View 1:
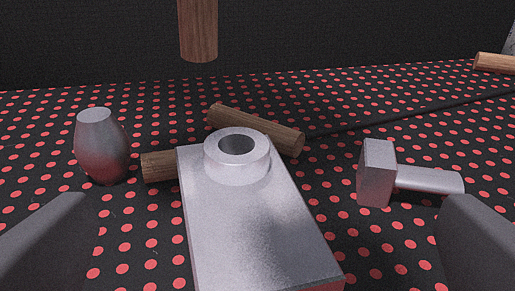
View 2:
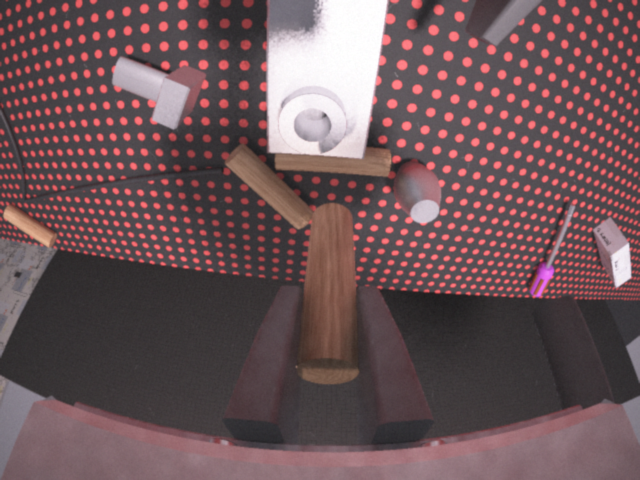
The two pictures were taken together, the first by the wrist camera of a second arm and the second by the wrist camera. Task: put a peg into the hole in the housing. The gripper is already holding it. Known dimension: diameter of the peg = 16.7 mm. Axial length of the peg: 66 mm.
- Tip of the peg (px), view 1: (199, 54)
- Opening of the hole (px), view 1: (236, 144)
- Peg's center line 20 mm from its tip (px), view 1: (197, 10)
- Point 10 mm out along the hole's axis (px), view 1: (236, 125)
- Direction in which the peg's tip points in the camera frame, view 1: [-0.06, 0.78, 0.62]
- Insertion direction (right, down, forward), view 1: [-0.02, 0.82, 0.57]
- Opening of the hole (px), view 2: (312, 125)
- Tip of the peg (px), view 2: (332, 220)
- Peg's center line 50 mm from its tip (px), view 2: (329, 322)
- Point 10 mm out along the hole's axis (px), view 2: (311, 135)
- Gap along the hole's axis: 34 mm
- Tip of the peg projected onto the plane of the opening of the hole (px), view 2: (331, 174)
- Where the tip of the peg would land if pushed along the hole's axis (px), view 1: (204, 118)

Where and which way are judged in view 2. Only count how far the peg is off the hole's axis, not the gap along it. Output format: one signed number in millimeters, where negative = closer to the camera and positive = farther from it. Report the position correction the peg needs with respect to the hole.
-26

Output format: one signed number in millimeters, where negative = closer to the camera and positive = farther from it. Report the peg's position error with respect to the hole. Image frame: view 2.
26

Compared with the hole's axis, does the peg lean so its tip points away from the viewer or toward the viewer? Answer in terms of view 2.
Away

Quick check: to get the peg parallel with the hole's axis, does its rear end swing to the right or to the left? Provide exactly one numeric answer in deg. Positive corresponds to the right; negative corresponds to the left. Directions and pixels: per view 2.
1.4

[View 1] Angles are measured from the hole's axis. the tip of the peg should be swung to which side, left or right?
right
